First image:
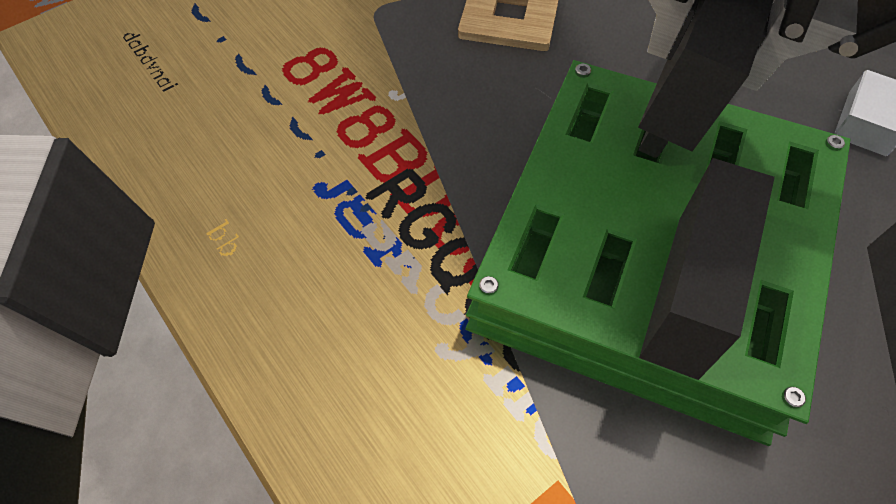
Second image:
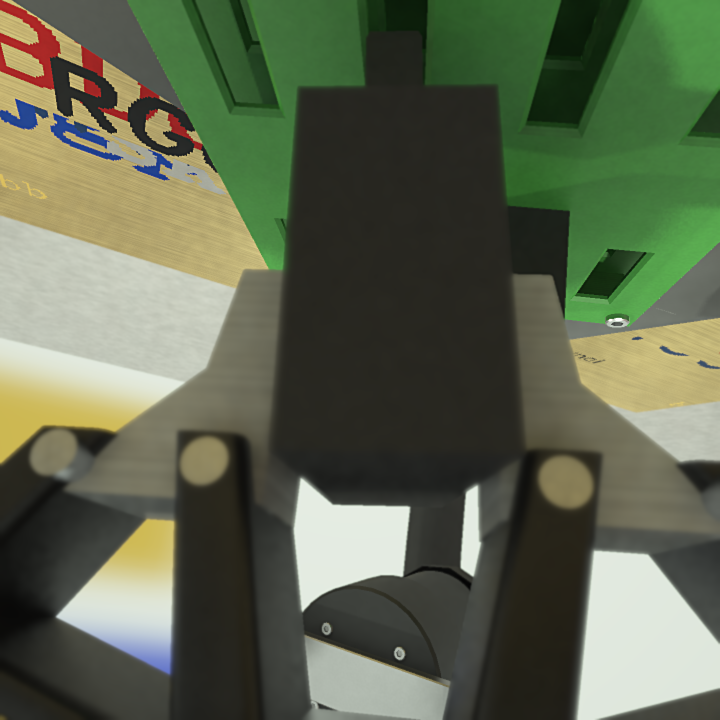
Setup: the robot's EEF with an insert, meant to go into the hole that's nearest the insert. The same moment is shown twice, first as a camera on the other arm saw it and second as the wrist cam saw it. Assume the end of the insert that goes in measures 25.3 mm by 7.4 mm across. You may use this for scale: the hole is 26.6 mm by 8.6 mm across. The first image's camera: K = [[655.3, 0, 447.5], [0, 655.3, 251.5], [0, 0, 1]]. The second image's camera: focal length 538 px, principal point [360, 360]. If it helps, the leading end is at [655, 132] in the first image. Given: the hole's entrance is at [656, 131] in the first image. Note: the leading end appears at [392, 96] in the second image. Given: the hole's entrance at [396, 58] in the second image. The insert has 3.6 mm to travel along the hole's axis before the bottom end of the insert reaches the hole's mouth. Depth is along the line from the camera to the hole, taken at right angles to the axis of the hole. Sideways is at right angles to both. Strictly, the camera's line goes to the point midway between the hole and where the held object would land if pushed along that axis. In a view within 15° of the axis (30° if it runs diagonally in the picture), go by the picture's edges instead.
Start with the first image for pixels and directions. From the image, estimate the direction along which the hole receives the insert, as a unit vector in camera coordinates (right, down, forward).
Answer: [0.01, 0.50, 0.86]

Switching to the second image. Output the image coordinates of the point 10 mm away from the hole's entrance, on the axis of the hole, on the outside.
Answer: [387, 111]

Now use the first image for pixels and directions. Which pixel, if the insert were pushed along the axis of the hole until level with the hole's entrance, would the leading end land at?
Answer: [653, 139]

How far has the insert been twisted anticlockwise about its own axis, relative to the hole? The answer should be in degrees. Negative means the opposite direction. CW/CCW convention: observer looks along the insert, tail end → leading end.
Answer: -3

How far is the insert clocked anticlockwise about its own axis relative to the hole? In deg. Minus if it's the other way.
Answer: -3

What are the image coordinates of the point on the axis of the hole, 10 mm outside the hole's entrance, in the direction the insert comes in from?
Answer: [663, 113]

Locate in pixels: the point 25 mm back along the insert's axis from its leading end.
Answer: [685, 85]

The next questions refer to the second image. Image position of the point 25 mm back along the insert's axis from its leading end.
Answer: [391, 236]

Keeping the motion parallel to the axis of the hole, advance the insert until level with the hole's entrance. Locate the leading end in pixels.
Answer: [395, 78]

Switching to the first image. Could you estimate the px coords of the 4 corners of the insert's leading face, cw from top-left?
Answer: [656, 108], [672, 115], [655, 158], [638, 150]

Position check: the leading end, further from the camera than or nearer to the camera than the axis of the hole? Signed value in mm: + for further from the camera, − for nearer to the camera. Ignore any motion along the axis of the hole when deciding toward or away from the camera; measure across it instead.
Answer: -3.9

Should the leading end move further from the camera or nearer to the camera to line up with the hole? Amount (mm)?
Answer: 3.9 mm further

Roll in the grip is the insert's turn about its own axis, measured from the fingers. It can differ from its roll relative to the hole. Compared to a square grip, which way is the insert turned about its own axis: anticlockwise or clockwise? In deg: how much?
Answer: 3 degrees clockwise

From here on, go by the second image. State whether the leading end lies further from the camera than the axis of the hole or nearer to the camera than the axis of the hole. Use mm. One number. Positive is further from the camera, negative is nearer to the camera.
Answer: +3.9

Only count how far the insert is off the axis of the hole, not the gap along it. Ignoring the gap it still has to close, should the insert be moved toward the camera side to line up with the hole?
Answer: Yes
